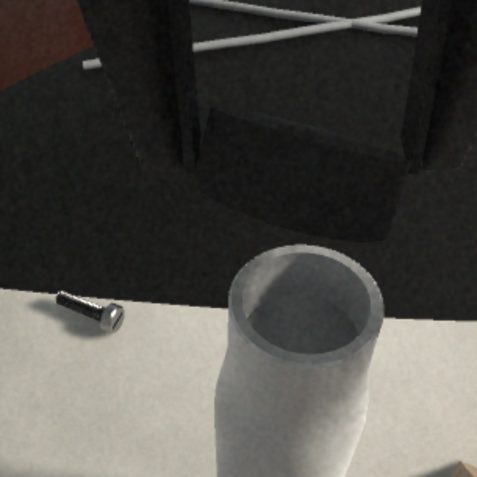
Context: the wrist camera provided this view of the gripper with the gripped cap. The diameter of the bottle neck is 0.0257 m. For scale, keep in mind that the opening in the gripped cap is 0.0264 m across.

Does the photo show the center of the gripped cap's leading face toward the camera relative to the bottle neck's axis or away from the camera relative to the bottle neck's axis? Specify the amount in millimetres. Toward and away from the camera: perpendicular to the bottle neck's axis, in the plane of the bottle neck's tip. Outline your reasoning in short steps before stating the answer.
Leading end at (290, 207), bottle neck at (307, 300)
Gap along the axis ≈ 16.3 mm
Pushed straight on, it lands at (283, 278)
Its miss has a component of 19.0 px away from the camera
Scale that way ≈ 4.68 px/mm
Offset = 19.0 / 4.68 = 4.1 mm
So: Away, 4.1 mm
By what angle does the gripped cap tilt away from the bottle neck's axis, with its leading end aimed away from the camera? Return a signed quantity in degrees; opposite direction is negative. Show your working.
If it were straight, the gripped cap would be seen about 47° from end-on
It's seen about 79° from end-on
Its back end leans 79 - 47 = 32° away from the camera, so its leading end points toward the camera
So: -32
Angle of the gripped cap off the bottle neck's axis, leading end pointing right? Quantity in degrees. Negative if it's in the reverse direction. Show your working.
Leading end at (290, 207)
10 mm back along its center line: (308, 142)
If it were straight, that would be at (296, 155)
The difference has a component of 10.4 px right
At about 7.02 px/mm, that's 10.4 / 7.02 = 1.5 mm
Its back end leans asin(1.5 / 10) = 9° that way, so its leading end points left
So: -9
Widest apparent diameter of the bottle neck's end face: 150 px
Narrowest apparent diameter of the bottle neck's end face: 117 px
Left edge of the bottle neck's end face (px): (232, 290)
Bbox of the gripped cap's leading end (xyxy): [191, 177, 388, 243]
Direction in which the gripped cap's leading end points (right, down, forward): [-0.26, 0.95, 0.20]
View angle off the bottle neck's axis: 39 degrees
